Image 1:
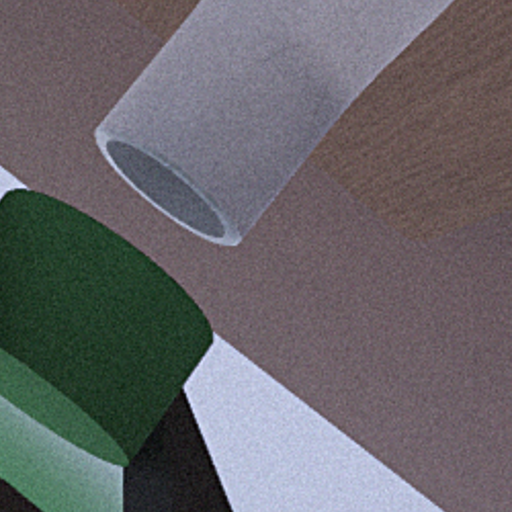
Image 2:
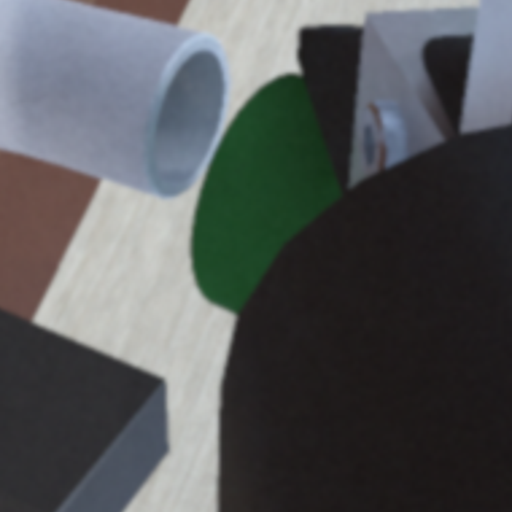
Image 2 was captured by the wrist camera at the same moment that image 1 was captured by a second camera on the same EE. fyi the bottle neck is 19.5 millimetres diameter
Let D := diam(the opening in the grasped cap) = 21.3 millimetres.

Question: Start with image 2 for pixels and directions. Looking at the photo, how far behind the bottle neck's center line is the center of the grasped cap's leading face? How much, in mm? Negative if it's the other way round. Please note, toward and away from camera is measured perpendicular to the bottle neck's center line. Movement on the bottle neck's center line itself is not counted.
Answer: -3.2
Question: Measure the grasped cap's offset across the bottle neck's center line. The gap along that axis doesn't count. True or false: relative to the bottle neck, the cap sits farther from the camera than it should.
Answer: False
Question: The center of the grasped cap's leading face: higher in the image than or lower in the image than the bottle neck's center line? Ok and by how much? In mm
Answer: Lower, 5.5 mm
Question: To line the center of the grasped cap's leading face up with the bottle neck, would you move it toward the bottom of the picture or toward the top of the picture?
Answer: Up
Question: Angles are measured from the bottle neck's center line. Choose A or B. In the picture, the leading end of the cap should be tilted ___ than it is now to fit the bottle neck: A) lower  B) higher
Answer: A
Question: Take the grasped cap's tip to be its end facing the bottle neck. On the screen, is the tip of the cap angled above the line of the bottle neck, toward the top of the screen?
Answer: Yes
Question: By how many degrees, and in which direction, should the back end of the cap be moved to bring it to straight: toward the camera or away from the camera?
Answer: 4°, away from the camera
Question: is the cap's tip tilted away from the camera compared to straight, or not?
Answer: yes
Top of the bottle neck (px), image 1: (164, 189)
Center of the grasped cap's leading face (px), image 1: (108, 268)
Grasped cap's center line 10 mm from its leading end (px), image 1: (50, 347)
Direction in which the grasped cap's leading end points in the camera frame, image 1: [0.58, -0.78, 0.22]
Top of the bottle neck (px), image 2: (191, 117)
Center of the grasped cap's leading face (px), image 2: (259, 190)
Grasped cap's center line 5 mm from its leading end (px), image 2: (300, 205)
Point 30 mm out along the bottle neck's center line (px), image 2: (453, 191)
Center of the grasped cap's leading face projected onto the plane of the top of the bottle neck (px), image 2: (165, 161)
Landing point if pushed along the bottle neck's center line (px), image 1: (178, 181)
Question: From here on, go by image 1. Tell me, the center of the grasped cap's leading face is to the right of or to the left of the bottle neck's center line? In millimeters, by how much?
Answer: Right, 0.6 mm
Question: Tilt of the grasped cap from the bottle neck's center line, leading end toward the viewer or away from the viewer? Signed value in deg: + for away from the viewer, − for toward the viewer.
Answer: 5
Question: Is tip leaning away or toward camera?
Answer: away
